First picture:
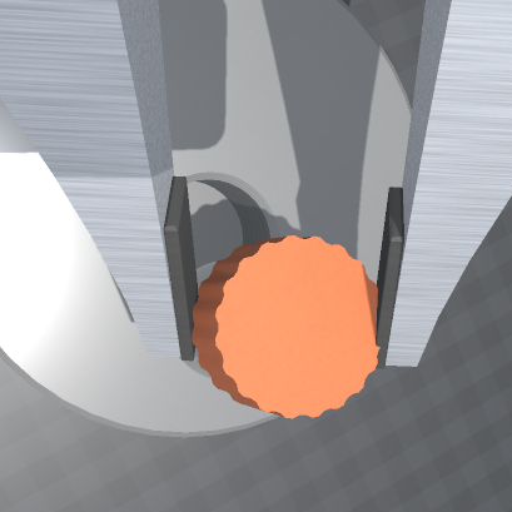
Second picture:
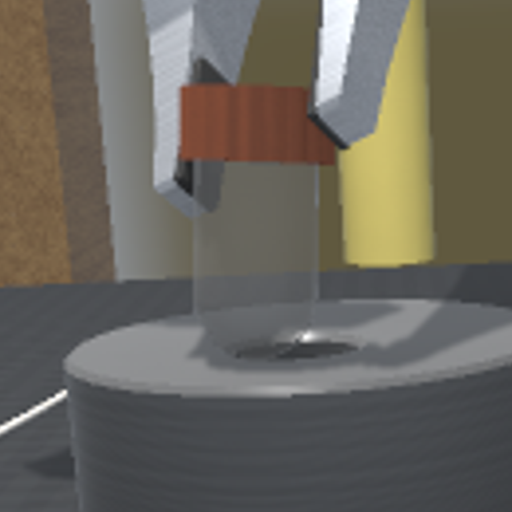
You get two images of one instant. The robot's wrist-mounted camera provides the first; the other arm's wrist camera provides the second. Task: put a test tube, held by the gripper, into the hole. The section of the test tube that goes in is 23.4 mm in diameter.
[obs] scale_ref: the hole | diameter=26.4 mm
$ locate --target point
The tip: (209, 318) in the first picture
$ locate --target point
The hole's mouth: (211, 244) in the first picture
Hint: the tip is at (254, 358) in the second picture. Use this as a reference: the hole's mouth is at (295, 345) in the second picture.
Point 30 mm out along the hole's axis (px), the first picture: (254, 252)
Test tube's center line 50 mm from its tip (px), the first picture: (300, 326)
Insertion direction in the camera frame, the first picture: [-0.38, -0.11, 0.92]
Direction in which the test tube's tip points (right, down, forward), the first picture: [-0.42, -0.01, 0.91]
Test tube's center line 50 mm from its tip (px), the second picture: (258, 95)
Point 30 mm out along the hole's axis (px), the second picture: (285, 197)
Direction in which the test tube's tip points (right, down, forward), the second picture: [-0.04, 0.98, 0.17]
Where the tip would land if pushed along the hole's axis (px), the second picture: (254, 360)
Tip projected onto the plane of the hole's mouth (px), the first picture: (208, 318)

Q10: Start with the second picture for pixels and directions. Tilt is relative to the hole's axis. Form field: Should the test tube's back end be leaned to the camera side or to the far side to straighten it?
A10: The back end should be leaned 3° to the camera side.

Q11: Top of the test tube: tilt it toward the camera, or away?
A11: Toward

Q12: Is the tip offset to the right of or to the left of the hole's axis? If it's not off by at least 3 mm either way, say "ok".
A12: Left

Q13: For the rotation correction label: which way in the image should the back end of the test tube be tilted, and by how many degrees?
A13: Left, 5°
